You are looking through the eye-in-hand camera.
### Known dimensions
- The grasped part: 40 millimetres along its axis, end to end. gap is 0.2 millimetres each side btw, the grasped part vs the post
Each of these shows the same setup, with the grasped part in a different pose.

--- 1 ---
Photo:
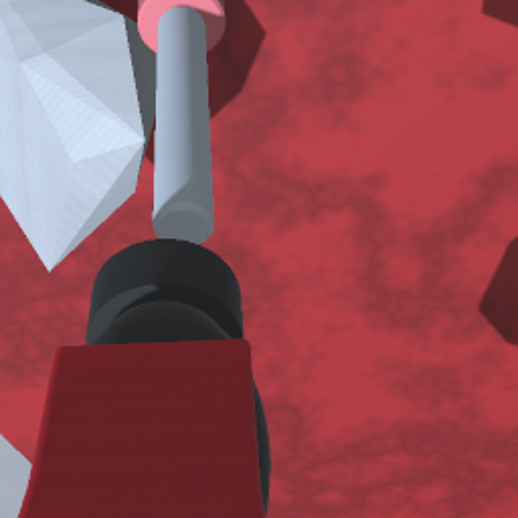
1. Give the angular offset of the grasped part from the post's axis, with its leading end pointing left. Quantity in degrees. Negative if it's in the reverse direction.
-1
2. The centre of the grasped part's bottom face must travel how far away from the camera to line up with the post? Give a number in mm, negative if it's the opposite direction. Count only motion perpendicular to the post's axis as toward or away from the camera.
0
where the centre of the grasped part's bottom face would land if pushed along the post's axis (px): (166, 228)
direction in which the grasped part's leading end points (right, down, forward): [0.01, -0.44, 0.90]

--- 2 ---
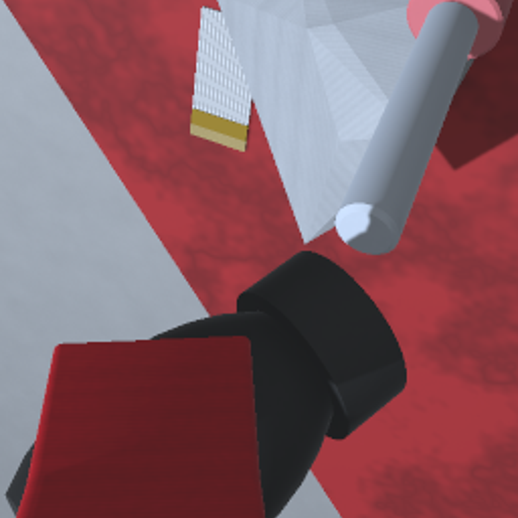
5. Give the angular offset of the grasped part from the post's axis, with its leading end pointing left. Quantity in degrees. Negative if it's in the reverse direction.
-27
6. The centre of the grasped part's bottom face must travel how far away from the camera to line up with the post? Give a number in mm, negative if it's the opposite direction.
+2
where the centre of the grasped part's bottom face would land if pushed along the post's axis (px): (384, 228)
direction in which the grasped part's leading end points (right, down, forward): [0.80, -0.46, 0.39]
